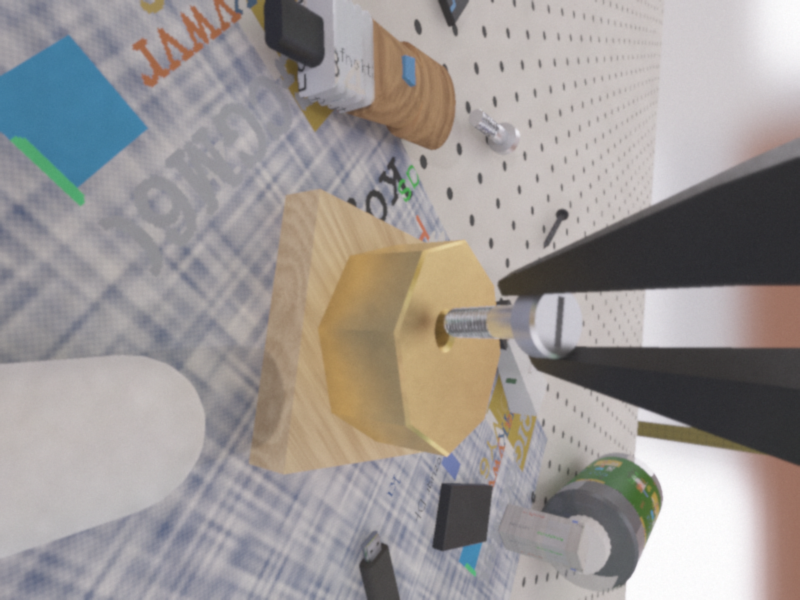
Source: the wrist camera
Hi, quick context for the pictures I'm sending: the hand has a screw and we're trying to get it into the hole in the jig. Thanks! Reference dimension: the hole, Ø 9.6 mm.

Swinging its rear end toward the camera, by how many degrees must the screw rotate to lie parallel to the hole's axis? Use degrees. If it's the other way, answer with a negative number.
-26

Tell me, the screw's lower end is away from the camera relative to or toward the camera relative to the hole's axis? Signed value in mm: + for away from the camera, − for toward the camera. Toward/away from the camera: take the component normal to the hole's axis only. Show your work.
Tip at [455, 322], hole at [445, 330]
Gap along the axis ≈ 4.5 mm
Pushed straight in, it lands at [440, 322]
Its miss has a component of 5.2 px toward the camera
Scale that way ≈ 1.8 px/mm
Offset = 5.2 / 1.8 = 2.9 mm
So: -2.9

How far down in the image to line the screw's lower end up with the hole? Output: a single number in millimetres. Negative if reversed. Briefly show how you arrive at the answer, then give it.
Tip at [455, 322], hole at [445, 330]
Gap along the axis ≈ 4.5 mm
Pushed straight in, it lands at [440, 322]
Its miss has a component of 8.1 px up in the image
Scale that way ≈ 3.64 px/mm
Offset = 8.1 / 3.64 = 2.2 mm
So: 2.2

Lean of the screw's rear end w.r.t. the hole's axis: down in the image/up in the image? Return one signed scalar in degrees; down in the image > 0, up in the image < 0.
-1
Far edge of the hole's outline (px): [453, 330]
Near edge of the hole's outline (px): [437, 330]
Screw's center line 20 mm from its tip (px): [506, 322]
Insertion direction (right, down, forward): [-0.82, 0.00, 0.57]
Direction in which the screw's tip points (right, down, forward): [-0.50, 0.05, 0.87]
